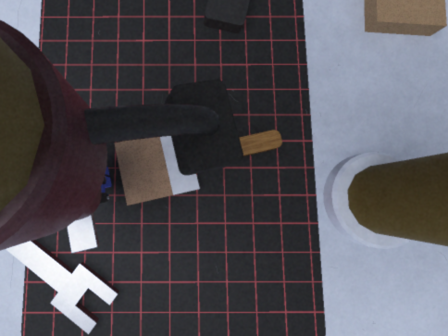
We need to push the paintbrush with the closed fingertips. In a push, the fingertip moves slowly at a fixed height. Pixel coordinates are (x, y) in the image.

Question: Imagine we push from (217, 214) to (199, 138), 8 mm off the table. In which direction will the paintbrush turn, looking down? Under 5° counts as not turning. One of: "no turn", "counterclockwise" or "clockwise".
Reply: counterclockwise
